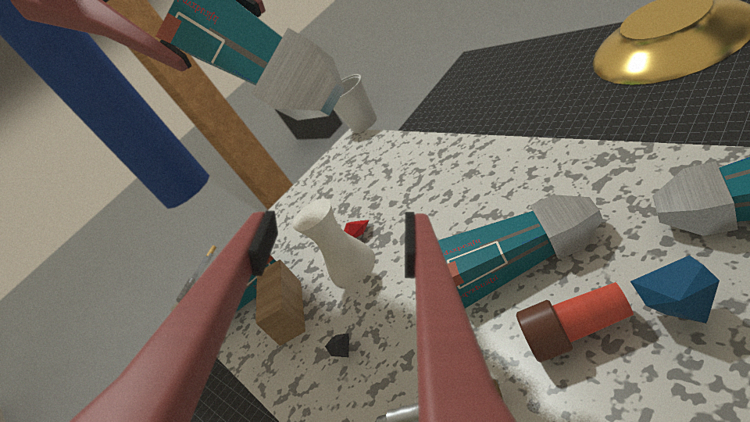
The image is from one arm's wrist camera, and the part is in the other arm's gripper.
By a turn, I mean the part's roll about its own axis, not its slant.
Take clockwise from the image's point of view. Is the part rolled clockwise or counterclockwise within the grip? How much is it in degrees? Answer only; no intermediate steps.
counterclockwise, 29°
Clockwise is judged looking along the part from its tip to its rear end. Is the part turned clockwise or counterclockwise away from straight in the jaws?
counterclockwise
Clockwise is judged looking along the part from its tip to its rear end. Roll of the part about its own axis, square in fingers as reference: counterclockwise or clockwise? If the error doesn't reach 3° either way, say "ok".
counterclockwise
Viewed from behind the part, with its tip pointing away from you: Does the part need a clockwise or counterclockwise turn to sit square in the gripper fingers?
counterclockwise
